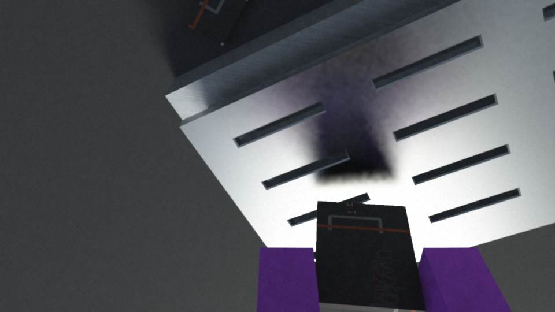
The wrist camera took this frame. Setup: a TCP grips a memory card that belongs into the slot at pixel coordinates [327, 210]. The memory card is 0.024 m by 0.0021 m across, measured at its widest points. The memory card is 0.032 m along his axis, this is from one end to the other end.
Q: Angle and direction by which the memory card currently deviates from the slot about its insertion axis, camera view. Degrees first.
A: 27° clockwise
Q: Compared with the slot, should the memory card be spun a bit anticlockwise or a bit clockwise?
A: anticlockwise
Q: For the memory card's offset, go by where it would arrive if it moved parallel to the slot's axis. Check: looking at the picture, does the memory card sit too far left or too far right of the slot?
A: Too far right
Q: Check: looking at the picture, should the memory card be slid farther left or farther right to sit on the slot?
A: Farther left
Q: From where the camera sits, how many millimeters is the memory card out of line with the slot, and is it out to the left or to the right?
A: 9.3 mm, to the right
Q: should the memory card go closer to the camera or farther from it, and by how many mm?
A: farther from the camera, 3.5 mm
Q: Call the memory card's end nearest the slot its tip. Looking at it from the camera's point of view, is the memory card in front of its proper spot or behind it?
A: front
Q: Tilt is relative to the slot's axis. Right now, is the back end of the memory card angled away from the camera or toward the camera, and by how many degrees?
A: Away from the camera, 3 degrees
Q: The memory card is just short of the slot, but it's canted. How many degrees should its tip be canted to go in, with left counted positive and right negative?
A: +3°
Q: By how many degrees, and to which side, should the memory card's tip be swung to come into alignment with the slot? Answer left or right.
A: 3 degrees, left
